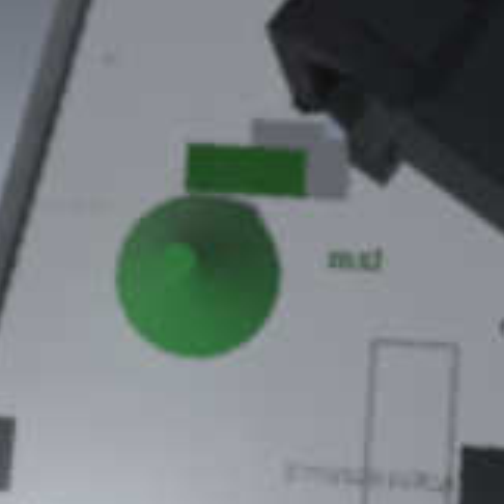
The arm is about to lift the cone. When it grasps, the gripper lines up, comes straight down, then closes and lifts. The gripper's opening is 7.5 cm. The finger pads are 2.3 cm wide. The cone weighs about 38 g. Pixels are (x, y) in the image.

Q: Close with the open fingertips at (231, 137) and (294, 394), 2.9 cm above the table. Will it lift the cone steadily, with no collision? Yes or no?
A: No
